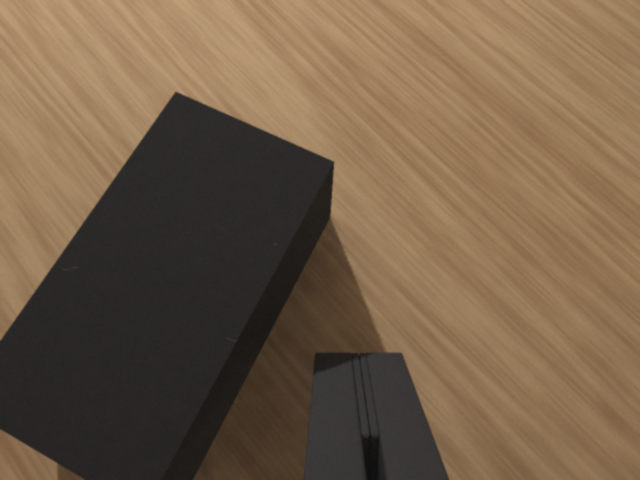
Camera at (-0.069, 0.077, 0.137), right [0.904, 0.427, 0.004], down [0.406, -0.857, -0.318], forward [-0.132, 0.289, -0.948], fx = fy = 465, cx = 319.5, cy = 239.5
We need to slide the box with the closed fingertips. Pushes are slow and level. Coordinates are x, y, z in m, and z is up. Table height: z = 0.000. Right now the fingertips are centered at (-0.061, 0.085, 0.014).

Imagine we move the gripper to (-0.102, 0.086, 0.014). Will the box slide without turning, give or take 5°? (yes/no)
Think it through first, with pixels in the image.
The push goes from (357, 379) to (218, 305).
In the image, it goes mostly left.
The center of mass is at (184, 289). Projected to the push's height, it's at (188, 293).
The push's line passes through the center of mass.
Pushing left, through the center of mass, slides it with almost no turn.
Answer: yes

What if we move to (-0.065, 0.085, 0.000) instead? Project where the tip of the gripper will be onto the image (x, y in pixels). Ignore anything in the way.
(340, 374)

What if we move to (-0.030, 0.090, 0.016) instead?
(485, 417)
